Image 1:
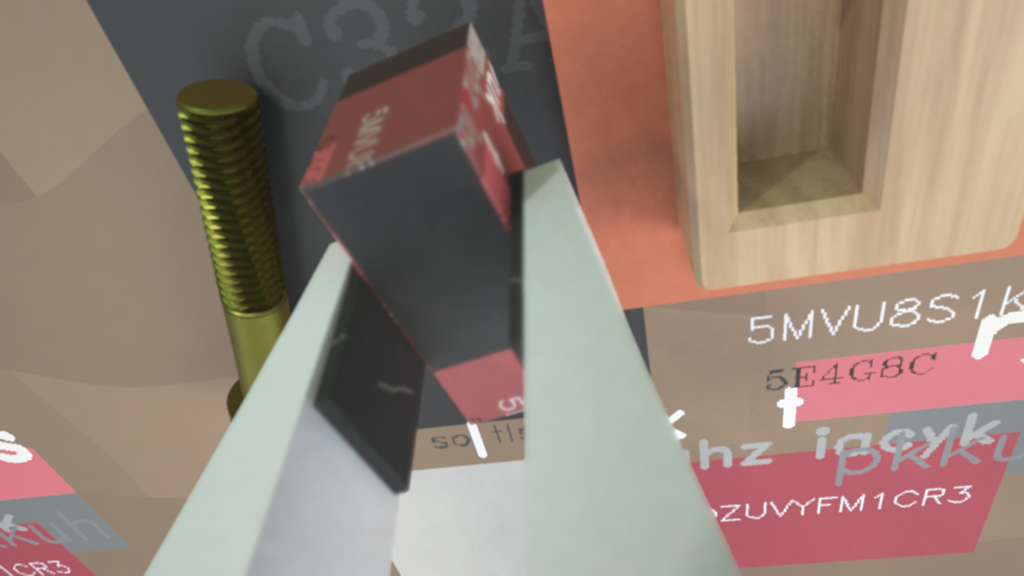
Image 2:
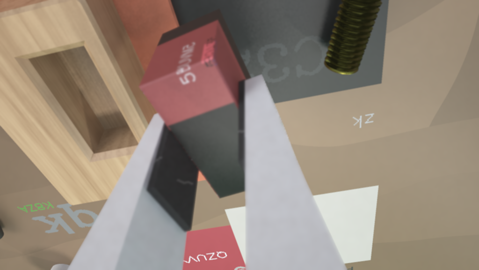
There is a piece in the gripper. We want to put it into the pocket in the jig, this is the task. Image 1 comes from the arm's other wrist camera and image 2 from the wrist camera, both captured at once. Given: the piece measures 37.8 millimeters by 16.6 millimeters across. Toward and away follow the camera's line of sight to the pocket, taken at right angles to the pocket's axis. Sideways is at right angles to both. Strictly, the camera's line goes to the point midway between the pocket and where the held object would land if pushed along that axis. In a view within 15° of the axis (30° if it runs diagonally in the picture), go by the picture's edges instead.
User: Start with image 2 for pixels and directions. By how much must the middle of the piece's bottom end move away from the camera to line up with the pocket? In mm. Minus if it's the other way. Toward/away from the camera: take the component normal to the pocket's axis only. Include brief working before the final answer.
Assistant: Image 2: leading end at (221, 79), pocket at (87, 110)
Image 1: leading end at (474, 172), pocket at (809, 85)
Let g be the gap along the axis, d the offset away from image 2's camera, and s the offset to the right in image 2
s ≈ 34.9 mm
In image 2 it looks -24.6 mm out along the axis: 0.66 g + 0.73 d - 0.17 s = -24.6
In image 1 it looks -39.3 mm across the axis (right is positive): 0.92 d - 0.39 s = -39.3
Solving: g = 2.6 mm, d = -27.9 mm
Final answer: 27.9

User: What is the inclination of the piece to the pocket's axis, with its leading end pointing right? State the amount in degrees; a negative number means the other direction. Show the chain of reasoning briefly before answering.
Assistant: Leading end at (221, 79)
20 mm back along its center line: (218, 121)
If it were straight, that would be at (221, 121)
The difference has a component of 2.7 px left
At about 3.99 px/mm, that's 2.7 / 3.99 = 0.7 mm
Its tail end leans asin(0.7 / 20) = 2° that way, so its leading end points right
Final answer: 2

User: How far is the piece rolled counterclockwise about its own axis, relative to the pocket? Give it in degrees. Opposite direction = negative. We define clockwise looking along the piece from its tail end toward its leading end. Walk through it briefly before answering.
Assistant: Across its leading end, its midline runs from (196, 89) to (247, 69)
Matched to the pocket, that would run from (194, 85) to (249, 74)
So it's rolled about 11° counterclockwise
Final answer: 11
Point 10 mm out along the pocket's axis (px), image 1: (834, 120)
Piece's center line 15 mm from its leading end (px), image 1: (469, 236)
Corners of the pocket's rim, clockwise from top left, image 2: (24, 62), (81, 48), (138, 148), (92, 157)
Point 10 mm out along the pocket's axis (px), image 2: (76, 129)
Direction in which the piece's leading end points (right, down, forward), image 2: [0.00, -0.63, 0.77]
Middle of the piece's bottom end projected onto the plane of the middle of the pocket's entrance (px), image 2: (221, 74)
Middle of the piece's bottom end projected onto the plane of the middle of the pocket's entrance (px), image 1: (476, 161)

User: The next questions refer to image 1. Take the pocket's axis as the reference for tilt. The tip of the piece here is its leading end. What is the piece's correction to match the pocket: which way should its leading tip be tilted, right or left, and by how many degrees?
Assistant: Right, 2 degrees
